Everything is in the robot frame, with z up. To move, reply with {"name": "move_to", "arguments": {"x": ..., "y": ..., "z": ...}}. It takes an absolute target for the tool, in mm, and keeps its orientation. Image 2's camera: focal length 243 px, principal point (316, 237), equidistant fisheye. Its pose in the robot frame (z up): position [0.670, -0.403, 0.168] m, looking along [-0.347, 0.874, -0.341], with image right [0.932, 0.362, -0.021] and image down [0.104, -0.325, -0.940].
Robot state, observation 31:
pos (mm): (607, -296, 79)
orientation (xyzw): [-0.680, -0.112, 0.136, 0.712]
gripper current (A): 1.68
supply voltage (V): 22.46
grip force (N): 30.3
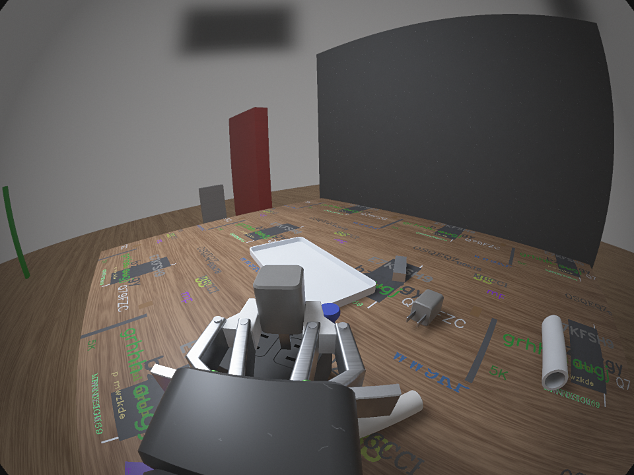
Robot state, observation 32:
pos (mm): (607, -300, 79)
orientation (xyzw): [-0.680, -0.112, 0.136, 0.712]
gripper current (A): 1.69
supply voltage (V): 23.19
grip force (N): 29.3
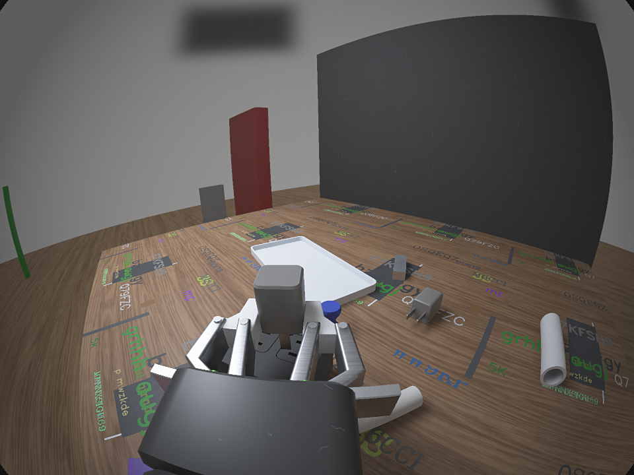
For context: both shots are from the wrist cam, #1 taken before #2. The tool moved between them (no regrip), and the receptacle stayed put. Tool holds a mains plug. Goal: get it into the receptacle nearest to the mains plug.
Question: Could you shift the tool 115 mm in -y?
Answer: {"name": "move_to", "arguments": {"x": 607, "y": -415, "z": 79}}
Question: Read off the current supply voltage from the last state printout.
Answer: 23.19 V
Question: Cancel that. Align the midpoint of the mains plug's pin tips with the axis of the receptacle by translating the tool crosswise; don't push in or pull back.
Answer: {"name": "move_to", "arguments": {"x": 610, "y": -293, "z": 79}}
